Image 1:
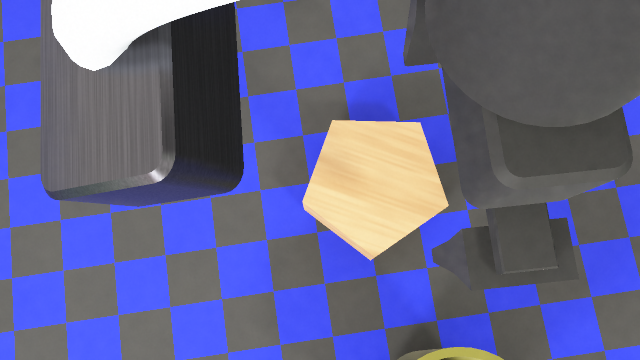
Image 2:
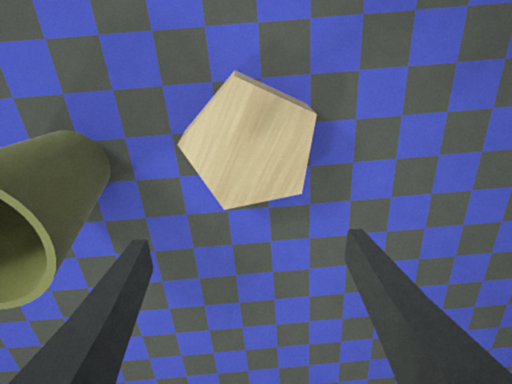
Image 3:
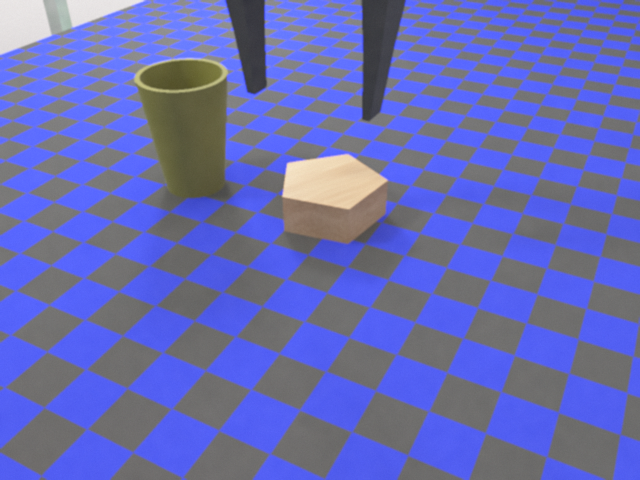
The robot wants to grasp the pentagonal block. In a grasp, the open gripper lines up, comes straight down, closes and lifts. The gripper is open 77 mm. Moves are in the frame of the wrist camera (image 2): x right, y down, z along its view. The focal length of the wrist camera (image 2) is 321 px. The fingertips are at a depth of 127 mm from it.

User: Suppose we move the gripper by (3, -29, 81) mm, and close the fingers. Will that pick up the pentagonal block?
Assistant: Yes

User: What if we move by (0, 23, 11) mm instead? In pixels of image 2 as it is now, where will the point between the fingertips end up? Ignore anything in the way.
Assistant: (249, 298)

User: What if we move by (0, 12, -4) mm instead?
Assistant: (248, 282)

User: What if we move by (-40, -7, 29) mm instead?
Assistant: (167, 224)
